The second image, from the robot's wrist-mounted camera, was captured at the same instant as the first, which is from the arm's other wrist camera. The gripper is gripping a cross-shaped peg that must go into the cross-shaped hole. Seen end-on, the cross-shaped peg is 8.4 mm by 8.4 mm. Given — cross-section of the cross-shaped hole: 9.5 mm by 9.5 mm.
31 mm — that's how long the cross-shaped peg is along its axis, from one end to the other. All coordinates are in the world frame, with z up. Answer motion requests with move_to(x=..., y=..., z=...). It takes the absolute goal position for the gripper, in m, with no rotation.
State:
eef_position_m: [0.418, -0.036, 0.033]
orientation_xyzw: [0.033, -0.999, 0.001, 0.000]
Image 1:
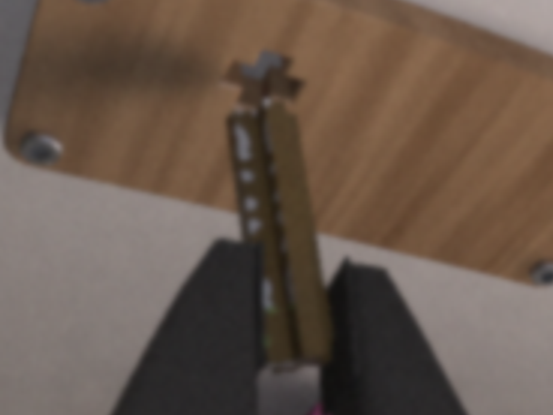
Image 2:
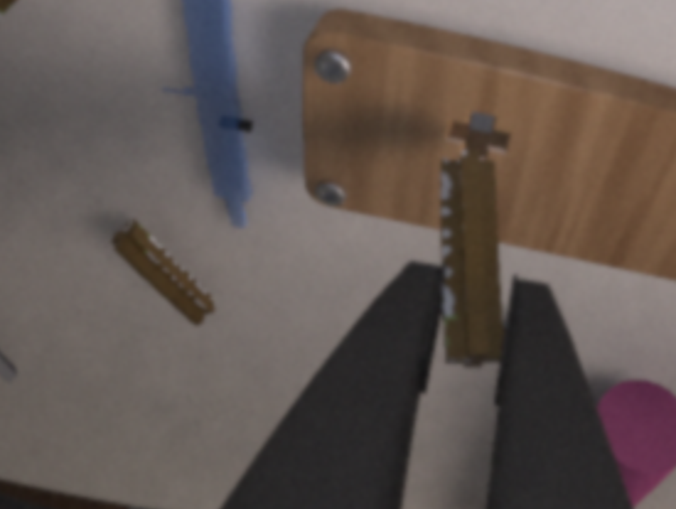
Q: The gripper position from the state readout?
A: [0.418, -0.036, 0.033]
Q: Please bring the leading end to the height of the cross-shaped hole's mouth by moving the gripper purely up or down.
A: move_to(x=0.418, y=-0.036, z=0.026)
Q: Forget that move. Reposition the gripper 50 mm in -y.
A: move_to(x=0.418, y=-0.086, z=0.033)
